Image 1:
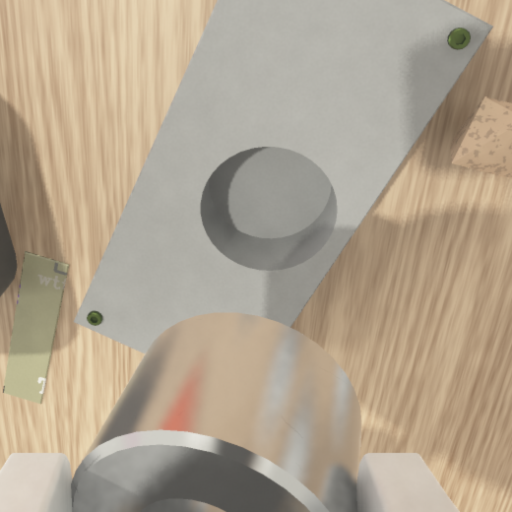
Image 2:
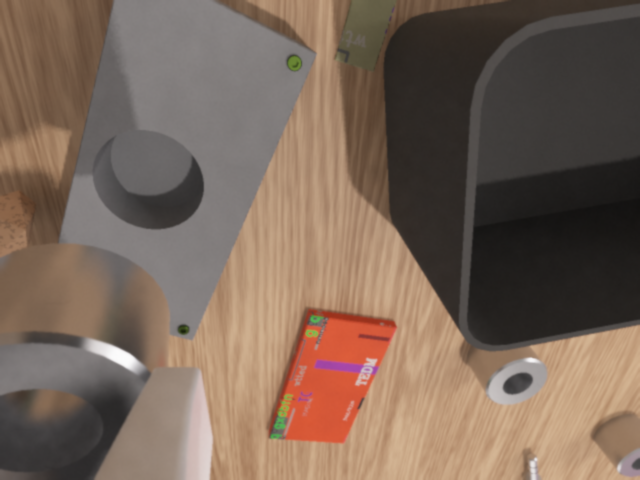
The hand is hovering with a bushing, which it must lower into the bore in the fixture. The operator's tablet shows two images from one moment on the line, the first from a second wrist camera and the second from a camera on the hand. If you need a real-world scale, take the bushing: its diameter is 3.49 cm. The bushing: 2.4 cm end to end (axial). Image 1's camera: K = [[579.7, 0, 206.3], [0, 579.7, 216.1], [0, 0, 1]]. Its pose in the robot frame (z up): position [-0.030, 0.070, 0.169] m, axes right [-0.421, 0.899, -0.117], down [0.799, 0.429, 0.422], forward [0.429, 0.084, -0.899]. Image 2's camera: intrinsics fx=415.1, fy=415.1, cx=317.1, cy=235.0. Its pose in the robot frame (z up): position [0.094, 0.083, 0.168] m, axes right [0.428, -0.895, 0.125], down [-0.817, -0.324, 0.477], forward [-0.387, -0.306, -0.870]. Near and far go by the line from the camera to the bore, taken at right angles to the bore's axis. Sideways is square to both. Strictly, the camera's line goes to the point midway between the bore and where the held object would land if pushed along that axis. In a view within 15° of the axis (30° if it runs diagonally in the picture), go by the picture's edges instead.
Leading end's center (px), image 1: (244, 408)
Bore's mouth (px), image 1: (267, 211)
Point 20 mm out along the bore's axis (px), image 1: (265, 246)
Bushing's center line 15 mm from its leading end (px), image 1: (219, 488)
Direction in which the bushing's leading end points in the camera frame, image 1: [0.27, -0.41, 0.87]
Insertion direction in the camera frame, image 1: [0.12, -0.42, 0.90]
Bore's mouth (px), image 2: (149, 182)
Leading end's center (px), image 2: (73, 323)
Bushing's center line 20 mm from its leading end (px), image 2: (44, 408)
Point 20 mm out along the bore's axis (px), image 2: (134, 207)
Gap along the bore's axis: 73.4 mm
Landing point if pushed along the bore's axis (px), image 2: (155, 182)
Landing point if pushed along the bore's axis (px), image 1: (260, 211)

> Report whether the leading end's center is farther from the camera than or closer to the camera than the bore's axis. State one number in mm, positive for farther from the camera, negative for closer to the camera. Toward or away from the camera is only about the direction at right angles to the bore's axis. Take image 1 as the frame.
0.1

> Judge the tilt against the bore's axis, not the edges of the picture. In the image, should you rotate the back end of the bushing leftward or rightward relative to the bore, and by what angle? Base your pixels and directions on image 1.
Rightward, 9°

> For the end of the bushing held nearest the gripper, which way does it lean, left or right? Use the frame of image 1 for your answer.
left

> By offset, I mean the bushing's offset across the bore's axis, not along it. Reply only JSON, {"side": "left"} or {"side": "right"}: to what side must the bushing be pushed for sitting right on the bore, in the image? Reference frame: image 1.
{"side": "right"}

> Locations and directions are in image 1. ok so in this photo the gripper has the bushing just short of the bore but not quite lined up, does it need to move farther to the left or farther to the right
farther to the right
